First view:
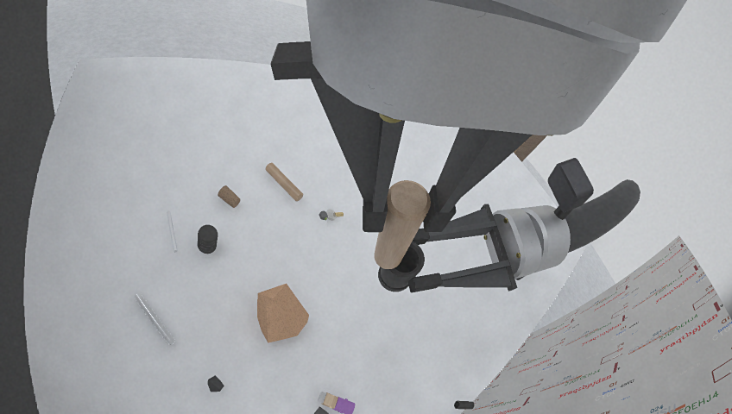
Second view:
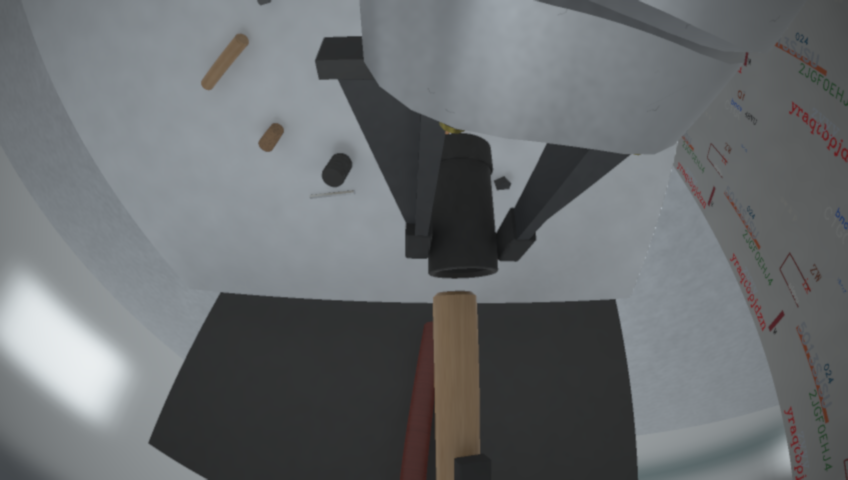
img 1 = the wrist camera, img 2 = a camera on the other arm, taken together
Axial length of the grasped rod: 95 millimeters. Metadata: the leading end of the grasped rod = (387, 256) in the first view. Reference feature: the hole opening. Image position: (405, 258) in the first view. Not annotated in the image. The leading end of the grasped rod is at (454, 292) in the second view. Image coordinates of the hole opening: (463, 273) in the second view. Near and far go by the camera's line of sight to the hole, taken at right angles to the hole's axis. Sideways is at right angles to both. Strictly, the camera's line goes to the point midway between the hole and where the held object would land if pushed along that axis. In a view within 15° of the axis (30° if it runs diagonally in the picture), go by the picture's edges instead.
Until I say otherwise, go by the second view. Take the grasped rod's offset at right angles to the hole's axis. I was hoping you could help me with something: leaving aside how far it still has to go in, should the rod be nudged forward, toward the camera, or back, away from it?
forward

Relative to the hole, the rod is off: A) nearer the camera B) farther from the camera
B

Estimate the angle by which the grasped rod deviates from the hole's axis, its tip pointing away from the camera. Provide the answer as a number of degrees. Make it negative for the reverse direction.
0.0

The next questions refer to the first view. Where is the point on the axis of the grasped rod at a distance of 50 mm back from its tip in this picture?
(396, 233)

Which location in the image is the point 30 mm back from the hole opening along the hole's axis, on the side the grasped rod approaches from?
(412, 246)

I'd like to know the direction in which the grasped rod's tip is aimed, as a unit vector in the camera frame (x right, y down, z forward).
[-0.04, 0.43, 0.90]

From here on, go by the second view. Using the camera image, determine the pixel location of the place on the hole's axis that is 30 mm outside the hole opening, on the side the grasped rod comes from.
(465, 343)

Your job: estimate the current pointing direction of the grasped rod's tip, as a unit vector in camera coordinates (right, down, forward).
[-0.02, -0.96, 0.27]

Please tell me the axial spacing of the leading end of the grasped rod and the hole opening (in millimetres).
6.7 mm

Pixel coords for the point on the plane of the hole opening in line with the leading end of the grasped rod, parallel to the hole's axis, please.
(454, 278)

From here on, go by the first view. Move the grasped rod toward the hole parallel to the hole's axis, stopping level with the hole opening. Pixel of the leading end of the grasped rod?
(386, 258)

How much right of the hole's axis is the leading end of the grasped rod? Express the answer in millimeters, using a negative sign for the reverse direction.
-12.5

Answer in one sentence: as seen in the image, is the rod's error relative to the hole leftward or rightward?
Its error is leftward.

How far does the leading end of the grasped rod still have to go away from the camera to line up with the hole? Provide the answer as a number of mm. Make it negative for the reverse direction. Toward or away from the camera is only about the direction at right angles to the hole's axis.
+6.7

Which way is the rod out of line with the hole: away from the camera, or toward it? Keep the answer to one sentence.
It is out of line toward the camera.
